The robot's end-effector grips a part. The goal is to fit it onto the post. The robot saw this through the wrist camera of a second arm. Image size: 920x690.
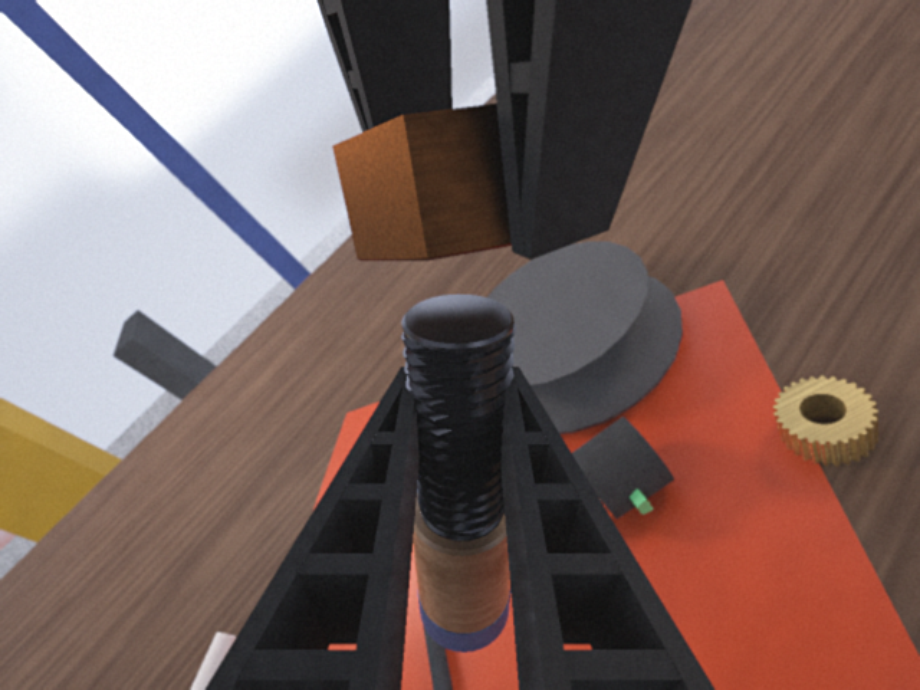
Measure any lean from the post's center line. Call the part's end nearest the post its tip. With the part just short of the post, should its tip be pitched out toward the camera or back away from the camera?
Back away from the camera
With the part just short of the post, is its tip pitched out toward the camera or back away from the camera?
Out toward the camera
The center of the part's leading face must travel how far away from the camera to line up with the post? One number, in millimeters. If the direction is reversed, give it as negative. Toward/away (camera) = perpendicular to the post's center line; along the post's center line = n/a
-3.2
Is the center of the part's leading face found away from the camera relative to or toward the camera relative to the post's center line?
Away
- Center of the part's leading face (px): (470, 241)
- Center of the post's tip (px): (458, 316)
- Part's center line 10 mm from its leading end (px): (458, 160)
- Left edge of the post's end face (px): (405, 317)
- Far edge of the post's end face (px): (458, 294)
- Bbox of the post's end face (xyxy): [404, 294, 510, 343]
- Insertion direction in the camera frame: [0.02, 0.86, 0.52]
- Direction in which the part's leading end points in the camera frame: [0.15, 0.94, 0.31]
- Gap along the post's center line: 9.4 mm
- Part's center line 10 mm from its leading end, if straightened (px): (469, 160)
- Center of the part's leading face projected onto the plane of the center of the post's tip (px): (470, 306)
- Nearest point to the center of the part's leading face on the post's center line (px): (456, 250)
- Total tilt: 15.0°
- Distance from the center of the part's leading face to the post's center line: 3.6 mm
